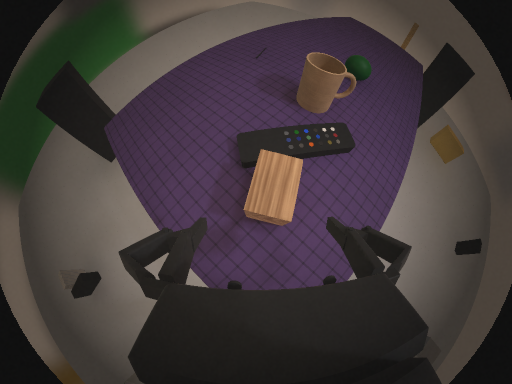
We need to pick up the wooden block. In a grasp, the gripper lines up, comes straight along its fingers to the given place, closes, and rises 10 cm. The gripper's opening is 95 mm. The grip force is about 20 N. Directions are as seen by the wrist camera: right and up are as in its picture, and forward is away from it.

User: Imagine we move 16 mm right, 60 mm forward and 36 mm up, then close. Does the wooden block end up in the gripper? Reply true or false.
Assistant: true

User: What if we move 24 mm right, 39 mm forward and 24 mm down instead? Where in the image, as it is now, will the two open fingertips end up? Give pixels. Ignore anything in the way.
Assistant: (242, 240) and (331, 237)

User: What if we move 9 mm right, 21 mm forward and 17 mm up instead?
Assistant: (223, 200) and (327, 200)

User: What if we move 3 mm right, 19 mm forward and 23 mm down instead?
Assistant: (217, 244) and (320, 243)

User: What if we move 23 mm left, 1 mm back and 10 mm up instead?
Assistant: (180, 210) and (300, 211)
